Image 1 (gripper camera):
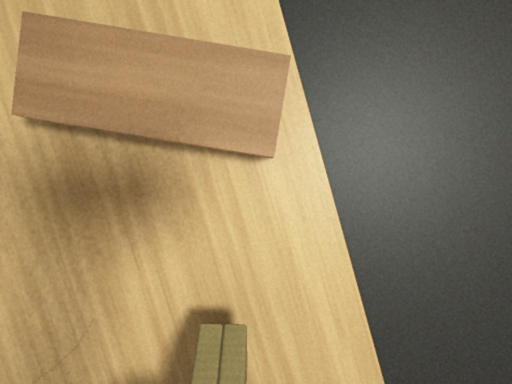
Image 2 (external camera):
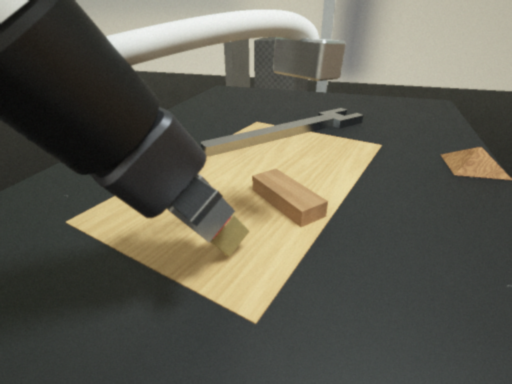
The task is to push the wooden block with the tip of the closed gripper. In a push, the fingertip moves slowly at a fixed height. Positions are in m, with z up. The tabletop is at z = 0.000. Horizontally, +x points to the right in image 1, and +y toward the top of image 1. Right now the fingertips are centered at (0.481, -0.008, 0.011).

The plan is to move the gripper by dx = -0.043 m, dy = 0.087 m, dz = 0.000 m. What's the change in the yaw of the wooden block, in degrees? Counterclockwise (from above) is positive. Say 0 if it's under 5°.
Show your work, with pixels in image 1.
The push goes from (224, 345) to (87, 78).
In image 1, it goes mostly up.
The center of mass is at (158, 91).
The push's line passes left of the center of mass.
Pushing up, left of the center of mass, turns it clockwise.
Answer: -29
